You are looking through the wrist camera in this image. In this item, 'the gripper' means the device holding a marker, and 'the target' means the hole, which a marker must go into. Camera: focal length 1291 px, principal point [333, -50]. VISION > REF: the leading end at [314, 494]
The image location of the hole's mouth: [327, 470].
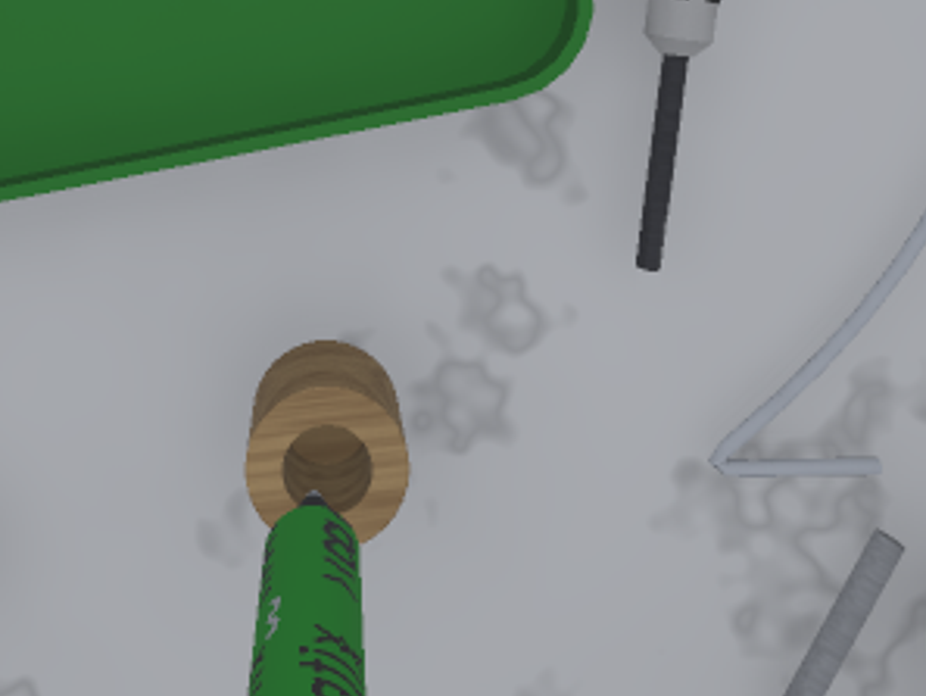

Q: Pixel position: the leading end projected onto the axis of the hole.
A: [327, 470]
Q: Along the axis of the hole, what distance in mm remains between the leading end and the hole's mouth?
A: 0.2 mm
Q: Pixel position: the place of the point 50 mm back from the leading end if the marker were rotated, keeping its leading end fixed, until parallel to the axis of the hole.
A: [314, 659]
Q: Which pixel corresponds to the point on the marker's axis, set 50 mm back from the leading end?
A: [308, 665]
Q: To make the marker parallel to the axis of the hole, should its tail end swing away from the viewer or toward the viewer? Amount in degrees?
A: toward, 1°
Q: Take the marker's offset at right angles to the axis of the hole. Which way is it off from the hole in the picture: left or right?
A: Left
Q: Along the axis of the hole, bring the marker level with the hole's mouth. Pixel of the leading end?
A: [314, 493]
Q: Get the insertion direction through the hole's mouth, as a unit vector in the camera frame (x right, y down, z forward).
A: [-0.02, 0.01, 1.00]
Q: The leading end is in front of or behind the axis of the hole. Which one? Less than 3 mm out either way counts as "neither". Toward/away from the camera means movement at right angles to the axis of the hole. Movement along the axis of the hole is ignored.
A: behind
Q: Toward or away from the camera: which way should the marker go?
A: Toward the camera
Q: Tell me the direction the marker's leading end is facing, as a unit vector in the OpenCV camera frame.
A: [0.00, 0.00, 1.00]
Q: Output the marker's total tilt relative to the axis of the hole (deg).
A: 1°
